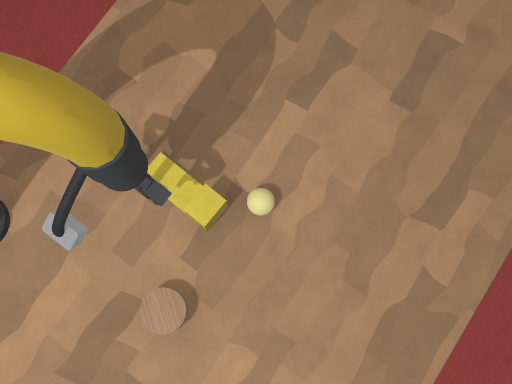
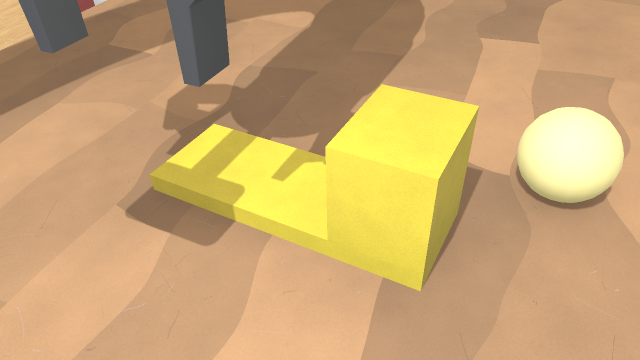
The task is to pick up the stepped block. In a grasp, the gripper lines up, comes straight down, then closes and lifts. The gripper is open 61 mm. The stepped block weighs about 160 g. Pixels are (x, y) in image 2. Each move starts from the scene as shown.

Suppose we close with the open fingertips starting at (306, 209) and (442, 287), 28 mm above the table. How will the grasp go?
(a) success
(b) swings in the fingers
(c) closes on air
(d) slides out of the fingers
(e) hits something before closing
d

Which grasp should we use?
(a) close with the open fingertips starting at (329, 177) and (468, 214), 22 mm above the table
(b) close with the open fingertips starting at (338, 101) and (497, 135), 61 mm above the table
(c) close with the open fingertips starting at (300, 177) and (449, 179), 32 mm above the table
(a)

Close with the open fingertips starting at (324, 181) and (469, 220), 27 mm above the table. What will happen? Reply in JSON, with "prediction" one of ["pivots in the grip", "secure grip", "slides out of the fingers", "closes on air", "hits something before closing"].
{"prediction": "secure grip"}

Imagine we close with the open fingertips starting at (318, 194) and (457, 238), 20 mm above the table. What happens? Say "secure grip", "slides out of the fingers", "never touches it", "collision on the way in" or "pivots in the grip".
secure grip

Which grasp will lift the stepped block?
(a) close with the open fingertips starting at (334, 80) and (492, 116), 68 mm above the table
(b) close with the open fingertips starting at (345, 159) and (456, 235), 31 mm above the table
(b)

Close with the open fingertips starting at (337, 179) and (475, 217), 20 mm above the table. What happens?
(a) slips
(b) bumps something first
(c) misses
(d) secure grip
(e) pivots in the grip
d

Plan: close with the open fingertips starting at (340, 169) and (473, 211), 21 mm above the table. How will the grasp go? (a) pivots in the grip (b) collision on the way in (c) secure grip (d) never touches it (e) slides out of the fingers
c
